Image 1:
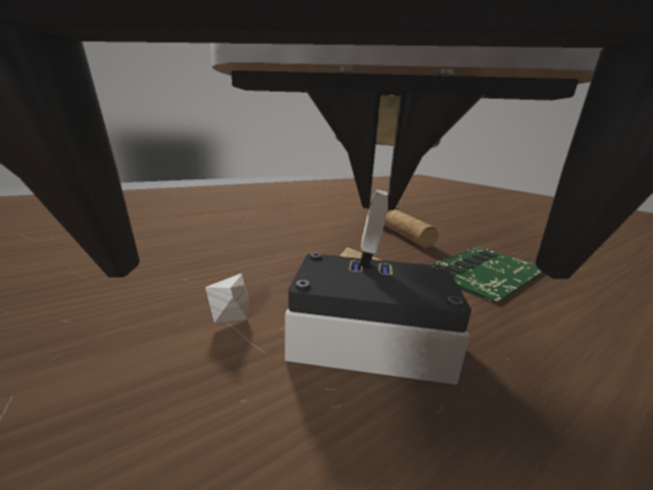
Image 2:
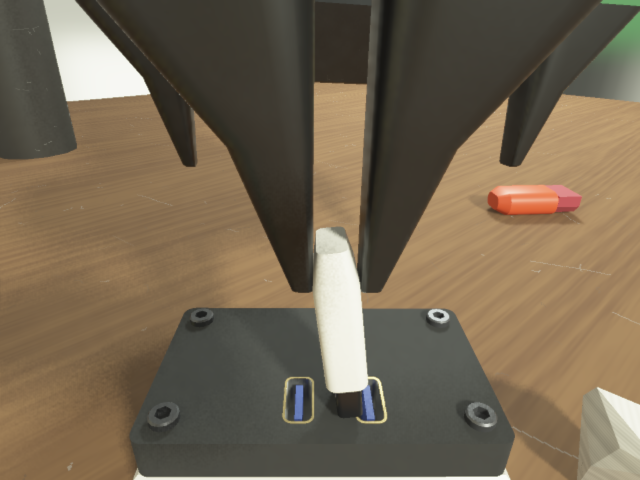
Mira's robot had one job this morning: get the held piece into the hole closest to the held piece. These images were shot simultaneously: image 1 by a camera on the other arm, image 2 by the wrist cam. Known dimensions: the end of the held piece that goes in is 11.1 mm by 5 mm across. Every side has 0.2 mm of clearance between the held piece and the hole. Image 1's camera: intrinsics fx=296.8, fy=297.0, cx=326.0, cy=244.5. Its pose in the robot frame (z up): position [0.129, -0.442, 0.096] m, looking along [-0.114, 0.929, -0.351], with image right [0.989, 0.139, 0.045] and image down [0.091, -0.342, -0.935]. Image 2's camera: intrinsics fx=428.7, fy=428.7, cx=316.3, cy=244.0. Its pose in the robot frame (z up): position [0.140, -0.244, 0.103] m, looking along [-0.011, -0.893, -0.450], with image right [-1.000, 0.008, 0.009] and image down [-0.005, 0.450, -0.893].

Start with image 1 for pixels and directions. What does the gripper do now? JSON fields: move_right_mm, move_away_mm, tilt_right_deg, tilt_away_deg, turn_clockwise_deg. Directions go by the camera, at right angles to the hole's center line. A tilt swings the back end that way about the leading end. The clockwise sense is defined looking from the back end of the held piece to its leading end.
{"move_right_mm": -4.2, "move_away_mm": -0.9, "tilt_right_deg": -7, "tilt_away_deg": 0, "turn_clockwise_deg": 0}
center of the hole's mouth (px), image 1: (356, 266)
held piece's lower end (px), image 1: (365, 263)
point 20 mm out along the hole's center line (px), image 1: (359, 227)
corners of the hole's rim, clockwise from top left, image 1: (351, 261), (361, 262), (361, 271), (350, 270)
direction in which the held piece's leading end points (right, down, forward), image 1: [-0.17, 0.92, 0.36]
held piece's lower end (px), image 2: (348, 396)
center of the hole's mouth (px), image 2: (368, 398)
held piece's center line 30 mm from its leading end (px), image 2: (334, 268)
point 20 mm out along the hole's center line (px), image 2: (375, 319)
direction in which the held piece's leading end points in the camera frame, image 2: [0.11, 0.88, 0.45]
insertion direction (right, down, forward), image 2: [-0.01, 0.89, 0.45]
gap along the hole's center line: 1.6 mm
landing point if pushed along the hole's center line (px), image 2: (348, 402)
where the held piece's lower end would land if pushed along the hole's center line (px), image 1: (364, 266)
